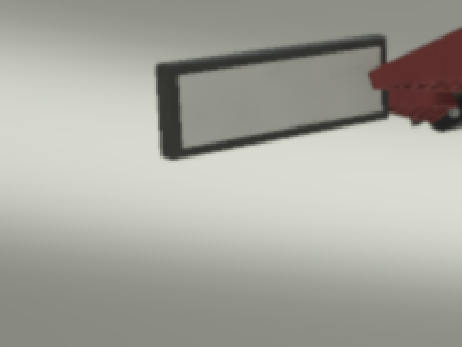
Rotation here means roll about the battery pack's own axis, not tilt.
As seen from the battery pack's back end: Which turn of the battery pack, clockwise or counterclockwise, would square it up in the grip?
Clockwise
